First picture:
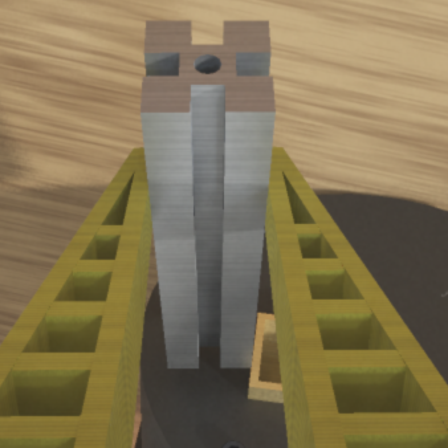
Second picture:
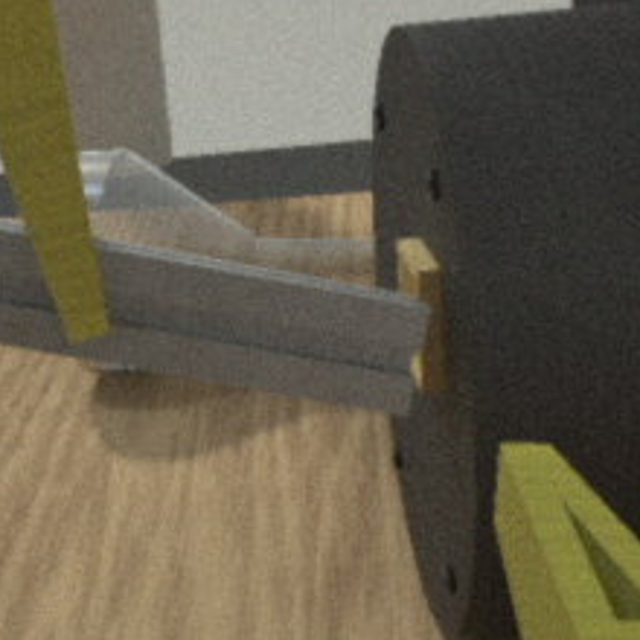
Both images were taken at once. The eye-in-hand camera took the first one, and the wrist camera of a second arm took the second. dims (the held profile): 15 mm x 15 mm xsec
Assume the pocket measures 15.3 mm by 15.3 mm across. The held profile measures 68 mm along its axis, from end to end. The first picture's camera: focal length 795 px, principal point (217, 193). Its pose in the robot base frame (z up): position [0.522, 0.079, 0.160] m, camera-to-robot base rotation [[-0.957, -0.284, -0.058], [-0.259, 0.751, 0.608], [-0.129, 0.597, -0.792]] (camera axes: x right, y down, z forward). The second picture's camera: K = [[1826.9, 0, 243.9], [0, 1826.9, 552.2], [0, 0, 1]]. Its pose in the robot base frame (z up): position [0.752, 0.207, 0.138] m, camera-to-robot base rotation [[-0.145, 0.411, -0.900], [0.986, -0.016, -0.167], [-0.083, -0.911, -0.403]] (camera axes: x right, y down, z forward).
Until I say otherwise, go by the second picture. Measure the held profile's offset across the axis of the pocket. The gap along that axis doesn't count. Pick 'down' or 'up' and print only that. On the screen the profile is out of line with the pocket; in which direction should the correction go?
up
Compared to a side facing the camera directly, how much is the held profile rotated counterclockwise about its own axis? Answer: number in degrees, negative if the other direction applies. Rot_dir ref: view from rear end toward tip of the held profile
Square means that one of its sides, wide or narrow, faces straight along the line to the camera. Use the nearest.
-6.8
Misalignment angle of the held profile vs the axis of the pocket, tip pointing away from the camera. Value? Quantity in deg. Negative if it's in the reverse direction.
5.0
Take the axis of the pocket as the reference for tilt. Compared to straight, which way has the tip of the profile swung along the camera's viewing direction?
Away from the camera
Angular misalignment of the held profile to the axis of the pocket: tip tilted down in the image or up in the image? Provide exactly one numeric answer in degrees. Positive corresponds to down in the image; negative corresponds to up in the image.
15.8
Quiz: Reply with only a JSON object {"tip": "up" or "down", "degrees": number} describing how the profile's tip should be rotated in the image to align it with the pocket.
{"tip": "up", "degrees": 15.8}
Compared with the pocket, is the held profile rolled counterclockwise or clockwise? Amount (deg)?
8.5 degrees counterclockwise
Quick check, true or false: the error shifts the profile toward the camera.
True
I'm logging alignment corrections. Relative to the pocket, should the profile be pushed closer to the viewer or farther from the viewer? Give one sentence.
It should be pushed farther from the viewer.
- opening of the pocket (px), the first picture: (302, 354)
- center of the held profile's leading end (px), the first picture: (209, 330)
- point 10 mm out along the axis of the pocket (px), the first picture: (308, 316)
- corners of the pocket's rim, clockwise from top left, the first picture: (265, 319), (344, 329), (343, 392), (258, 380)
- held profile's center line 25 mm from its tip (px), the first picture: (208, 259)
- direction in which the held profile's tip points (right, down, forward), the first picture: [-0.01, 0.59, 0.81]
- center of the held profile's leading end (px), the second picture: (408, 354)
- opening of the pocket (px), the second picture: (409, 315)
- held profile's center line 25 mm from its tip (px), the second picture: (233, 322)
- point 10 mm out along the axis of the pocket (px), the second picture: (342, 322)
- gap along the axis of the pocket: 2.9 mm
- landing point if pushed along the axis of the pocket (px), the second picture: (429, 352)
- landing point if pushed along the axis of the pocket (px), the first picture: (208, 341)
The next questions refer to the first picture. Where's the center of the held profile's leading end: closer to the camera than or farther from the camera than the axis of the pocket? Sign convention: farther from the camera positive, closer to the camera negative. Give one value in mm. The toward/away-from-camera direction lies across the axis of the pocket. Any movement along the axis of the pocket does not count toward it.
0.4
